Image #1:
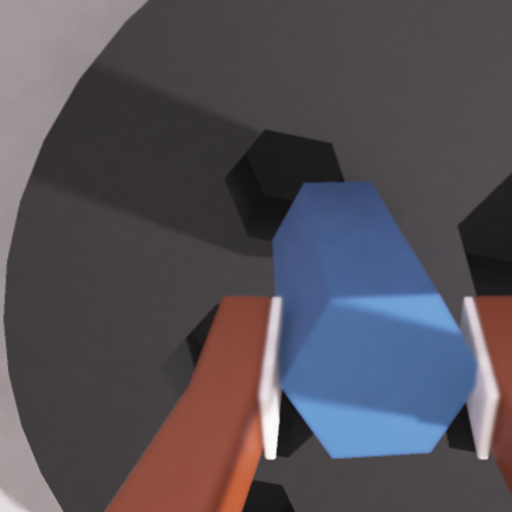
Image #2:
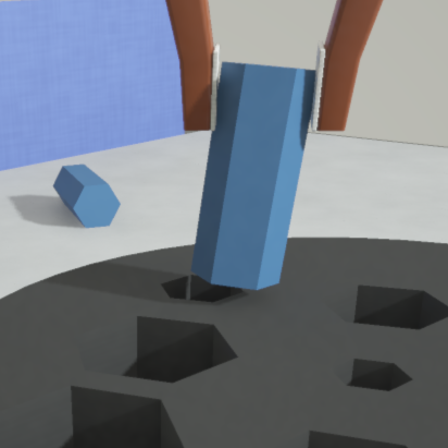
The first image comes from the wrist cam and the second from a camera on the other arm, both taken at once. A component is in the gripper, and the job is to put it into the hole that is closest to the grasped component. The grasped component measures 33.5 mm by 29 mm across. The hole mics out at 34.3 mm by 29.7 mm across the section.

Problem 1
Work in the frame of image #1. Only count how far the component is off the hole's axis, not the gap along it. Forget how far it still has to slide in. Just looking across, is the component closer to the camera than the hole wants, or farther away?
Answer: farther away
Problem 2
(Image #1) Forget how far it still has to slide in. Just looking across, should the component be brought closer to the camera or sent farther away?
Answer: closer
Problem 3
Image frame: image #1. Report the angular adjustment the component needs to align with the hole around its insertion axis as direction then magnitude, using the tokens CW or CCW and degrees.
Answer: CW 11
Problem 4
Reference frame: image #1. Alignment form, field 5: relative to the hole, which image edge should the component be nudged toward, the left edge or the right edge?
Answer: Left edge
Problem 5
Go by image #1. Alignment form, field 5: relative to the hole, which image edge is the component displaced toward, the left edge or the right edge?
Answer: Right edge
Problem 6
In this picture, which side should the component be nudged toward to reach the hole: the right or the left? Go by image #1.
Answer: It should be nudged toward the left.
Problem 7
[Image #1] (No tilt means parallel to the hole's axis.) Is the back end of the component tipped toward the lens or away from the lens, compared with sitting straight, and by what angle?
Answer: Toward the lens, 5°
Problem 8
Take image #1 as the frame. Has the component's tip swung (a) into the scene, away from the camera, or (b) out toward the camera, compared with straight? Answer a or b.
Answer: a
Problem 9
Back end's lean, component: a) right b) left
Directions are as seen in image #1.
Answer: a
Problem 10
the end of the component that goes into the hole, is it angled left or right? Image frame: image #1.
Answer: left
